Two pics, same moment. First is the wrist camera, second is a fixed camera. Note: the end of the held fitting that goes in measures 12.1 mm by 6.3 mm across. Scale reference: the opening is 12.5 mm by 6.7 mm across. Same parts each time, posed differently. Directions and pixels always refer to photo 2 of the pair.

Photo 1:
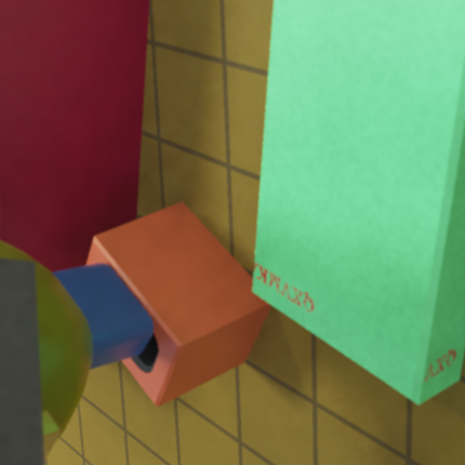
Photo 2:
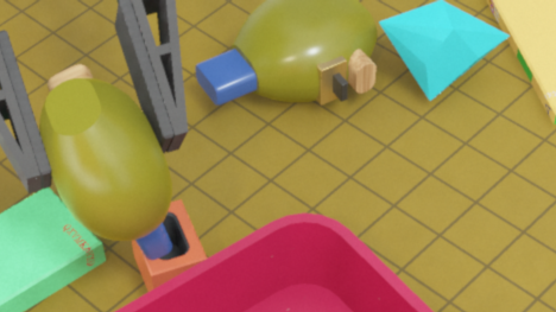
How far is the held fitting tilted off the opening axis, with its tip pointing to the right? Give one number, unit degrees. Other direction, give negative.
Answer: 14.1

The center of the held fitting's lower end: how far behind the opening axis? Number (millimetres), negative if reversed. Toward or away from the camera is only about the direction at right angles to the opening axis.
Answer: -0.9

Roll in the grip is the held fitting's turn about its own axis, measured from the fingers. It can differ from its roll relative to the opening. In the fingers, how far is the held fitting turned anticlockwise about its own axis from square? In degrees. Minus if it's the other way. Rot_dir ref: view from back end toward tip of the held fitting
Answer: 0.0

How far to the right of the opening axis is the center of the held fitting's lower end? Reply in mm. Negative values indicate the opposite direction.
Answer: -2.8
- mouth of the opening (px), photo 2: (166, 235)

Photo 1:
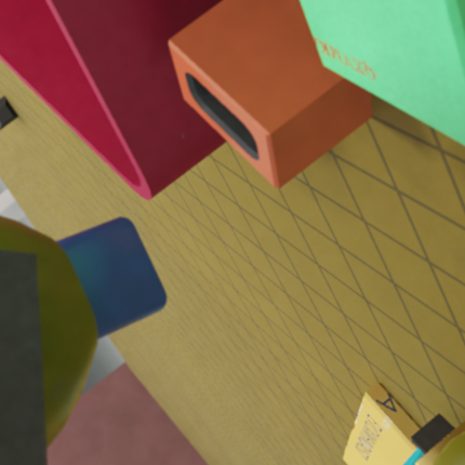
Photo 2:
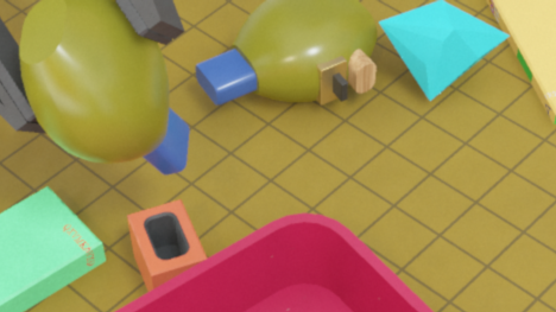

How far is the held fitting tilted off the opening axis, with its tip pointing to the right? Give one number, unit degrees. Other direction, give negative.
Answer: 27.9

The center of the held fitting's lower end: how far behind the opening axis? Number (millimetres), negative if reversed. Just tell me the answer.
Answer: 7.3

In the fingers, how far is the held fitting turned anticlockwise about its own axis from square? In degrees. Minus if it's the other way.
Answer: -26.6

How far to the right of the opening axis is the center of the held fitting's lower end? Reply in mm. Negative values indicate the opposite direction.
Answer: 4.6
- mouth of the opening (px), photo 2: (166, 235)
